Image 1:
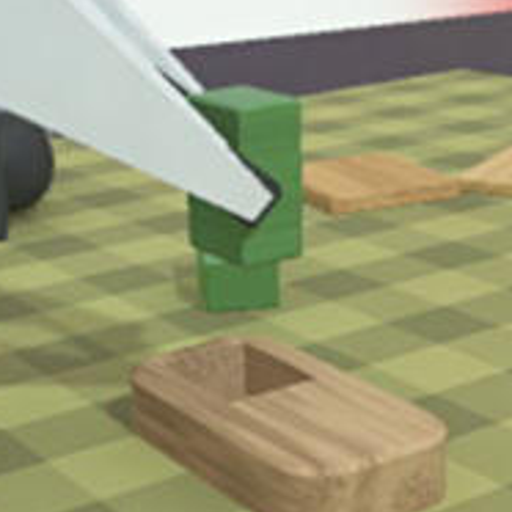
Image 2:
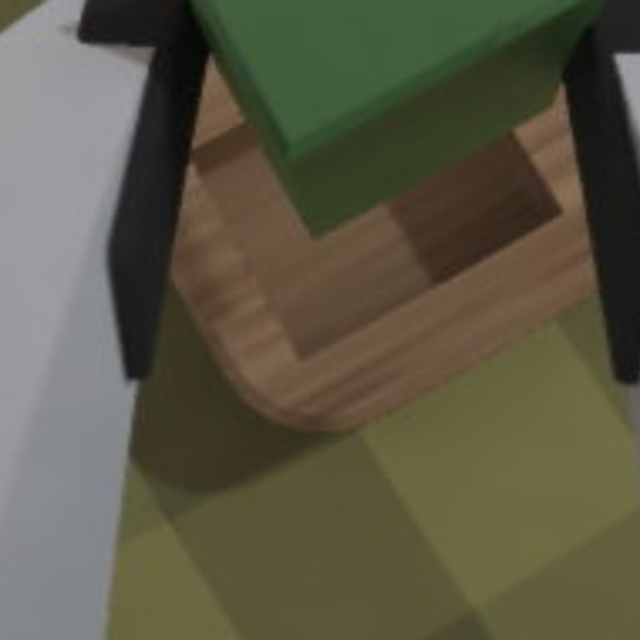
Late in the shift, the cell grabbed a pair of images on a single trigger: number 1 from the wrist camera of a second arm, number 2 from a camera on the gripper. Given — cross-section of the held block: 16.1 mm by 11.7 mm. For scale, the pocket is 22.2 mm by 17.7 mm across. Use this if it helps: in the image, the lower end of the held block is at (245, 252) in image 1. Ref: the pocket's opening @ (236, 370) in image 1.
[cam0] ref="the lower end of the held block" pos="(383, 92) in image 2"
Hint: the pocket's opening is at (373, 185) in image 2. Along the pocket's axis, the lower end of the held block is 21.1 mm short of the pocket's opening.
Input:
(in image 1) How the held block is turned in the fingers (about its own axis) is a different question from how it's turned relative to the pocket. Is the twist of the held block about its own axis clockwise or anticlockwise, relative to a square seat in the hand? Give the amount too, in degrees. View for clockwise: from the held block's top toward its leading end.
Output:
Anticlockwise, 30°
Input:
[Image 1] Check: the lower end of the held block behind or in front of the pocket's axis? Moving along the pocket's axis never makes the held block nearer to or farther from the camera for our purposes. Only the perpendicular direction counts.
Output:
In front
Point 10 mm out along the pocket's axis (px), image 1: (235, 315)
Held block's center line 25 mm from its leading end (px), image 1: (241, 100)
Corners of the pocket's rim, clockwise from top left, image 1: (159, 363), (243, 341), (317, 378), (228, 403)
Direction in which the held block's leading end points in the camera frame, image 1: [0.04, 0.93, 0.37]
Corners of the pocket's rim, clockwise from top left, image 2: (183, 152), (442, 14), (564, 212), (300, 362)
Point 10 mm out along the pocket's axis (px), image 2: (371, 160)
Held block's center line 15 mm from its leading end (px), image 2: (384, 23)
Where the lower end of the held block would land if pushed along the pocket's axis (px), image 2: (384, 158)
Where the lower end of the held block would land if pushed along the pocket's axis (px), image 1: (249, 372)
